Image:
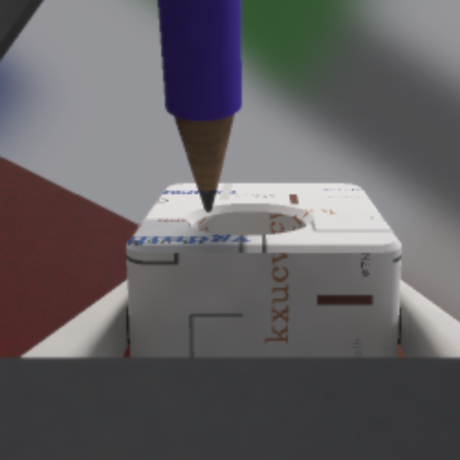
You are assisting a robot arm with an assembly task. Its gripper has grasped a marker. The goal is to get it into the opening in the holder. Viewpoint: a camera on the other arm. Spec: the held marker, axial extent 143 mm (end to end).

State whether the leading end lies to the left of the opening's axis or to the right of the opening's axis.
Left
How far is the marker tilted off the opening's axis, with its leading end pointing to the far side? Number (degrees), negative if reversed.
18
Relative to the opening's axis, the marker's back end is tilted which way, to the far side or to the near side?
Near side
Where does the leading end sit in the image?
(208, 210)
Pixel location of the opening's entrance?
(249, 217)
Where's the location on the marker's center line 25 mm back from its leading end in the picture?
(202, 70)
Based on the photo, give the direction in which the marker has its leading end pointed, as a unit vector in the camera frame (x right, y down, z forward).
[0.00, 0.88, 0.48]
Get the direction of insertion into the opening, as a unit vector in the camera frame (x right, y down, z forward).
[0.00, 0.98, 0.17]
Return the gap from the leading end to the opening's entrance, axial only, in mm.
1.4 mm
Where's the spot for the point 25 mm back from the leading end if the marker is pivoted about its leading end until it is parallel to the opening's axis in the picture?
(206, 60)
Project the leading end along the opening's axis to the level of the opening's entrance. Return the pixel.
(208, 218)
